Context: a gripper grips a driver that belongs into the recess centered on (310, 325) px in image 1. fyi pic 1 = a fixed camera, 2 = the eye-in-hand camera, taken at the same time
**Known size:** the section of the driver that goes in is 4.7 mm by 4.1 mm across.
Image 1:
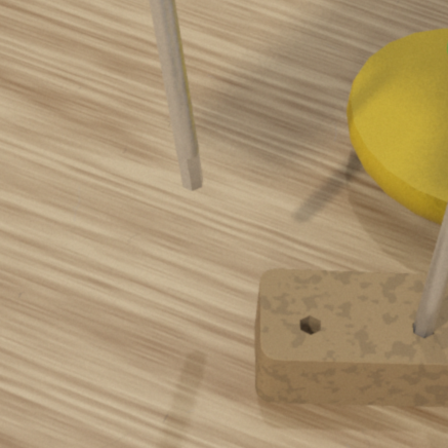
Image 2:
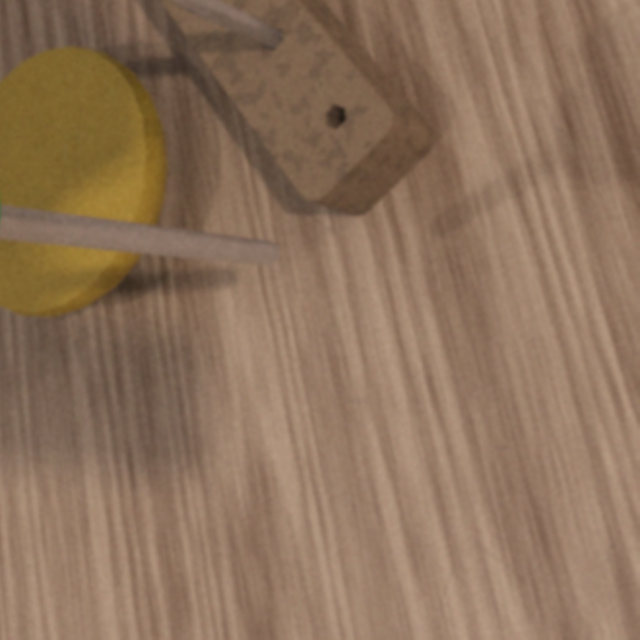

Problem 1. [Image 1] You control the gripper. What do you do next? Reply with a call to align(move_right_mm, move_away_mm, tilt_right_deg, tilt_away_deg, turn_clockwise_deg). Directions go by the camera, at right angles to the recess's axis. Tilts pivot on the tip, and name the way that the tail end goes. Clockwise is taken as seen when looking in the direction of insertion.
align(28.4, -15.7, 8, 1, -4)
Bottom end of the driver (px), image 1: [193, 183]
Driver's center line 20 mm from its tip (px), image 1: [181, 115]
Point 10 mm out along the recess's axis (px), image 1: [315, 297]
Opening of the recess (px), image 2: [335, 117]
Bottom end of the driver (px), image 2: [270, 253]
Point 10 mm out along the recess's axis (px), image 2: [307, 105]
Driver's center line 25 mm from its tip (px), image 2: [195, 244]
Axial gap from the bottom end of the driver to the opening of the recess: 24.4 mm
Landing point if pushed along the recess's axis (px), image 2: [343, 274]
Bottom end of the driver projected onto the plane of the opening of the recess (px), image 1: [190, 257]
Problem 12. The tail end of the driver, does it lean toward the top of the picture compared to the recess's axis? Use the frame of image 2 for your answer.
No
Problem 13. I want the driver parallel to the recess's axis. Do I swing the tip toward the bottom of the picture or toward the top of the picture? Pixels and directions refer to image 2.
Down
